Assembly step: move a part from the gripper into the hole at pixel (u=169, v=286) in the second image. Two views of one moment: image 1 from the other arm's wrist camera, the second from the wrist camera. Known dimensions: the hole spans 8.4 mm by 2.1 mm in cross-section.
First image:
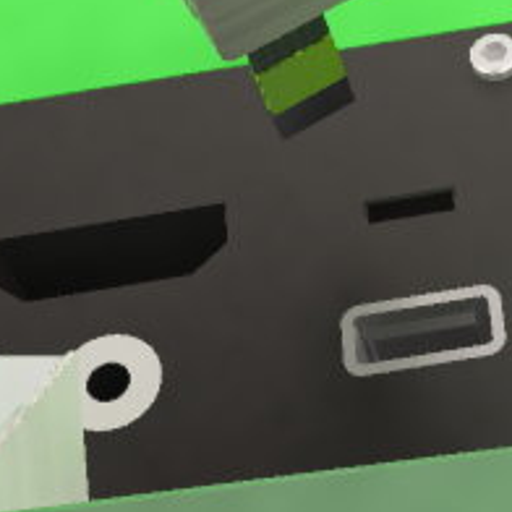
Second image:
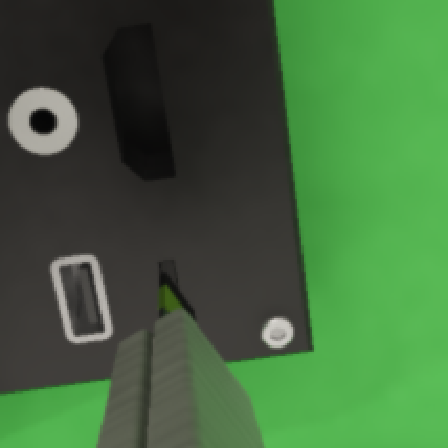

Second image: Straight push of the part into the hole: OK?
No. Turn the part 25° clockwise, as seen from its back end. Move the part 1 mm to the left and 6 mm further from the camera. Then guide it straight in.
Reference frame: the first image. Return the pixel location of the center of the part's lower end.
[317, 116]
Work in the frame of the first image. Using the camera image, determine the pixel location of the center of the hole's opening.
[409, 205]
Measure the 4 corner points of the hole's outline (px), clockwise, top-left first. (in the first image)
[365, 203], [452, 189], [454, 207], [367, 221]
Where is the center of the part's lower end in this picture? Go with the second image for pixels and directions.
[177, 293]
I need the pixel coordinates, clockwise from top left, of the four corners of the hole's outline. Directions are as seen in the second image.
[158, 263], [172, 261], [180, 309], [167, 311]
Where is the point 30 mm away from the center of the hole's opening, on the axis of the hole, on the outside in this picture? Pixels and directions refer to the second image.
[172, 395]
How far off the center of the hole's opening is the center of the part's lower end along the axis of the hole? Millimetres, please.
14 mm
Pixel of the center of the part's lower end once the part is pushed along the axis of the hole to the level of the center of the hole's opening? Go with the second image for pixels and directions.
[175, 250]
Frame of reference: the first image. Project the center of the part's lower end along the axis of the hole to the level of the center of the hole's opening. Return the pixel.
[347, 199]
